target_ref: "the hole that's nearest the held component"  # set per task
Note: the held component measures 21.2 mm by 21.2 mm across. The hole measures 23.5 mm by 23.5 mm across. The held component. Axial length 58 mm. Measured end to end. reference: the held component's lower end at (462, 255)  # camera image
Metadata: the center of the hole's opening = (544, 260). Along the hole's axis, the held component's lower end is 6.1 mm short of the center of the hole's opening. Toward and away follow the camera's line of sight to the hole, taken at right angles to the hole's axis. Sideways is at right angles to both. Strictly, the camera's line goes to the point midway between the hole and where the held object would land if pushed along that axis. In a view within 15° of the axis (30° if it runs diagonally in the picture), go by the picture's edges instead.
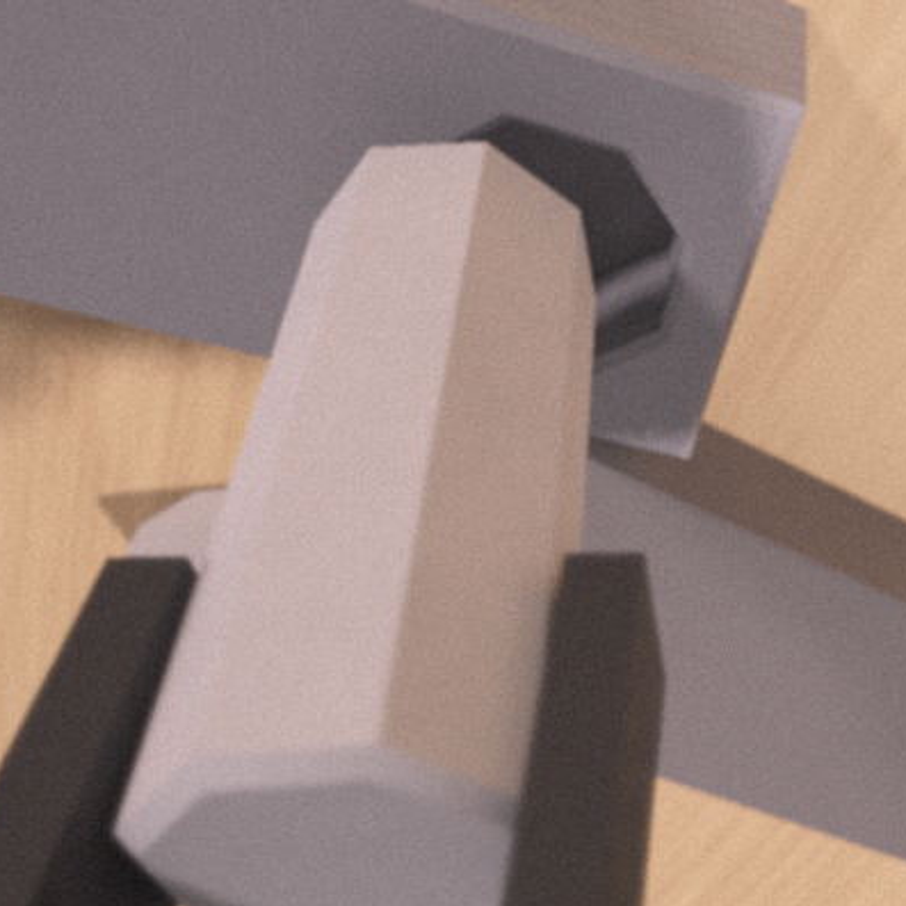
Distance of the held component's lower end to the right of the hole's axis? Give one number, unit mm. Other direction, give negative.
-6.7
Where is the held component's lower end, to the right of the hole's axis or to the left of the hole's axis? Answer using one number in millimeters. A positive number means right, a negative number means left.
-6.7
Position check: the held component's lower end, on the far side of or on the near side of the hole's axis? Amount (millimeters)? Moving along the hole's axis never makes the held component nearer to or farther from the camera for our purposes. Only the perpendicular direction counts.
1.8 mm to the near side
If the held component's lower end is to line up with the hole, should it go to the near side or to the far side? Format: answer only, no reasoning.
far side
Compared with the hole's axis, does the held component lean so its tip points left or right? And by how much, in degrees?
4.4° left
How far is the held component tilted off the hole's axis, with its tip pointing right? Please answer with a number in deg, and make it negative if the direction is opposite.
-4.4
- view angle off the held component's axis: 34.8°
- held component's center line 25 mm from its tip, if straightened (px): (396, 454)
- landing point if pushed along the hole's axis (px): (475, 216)
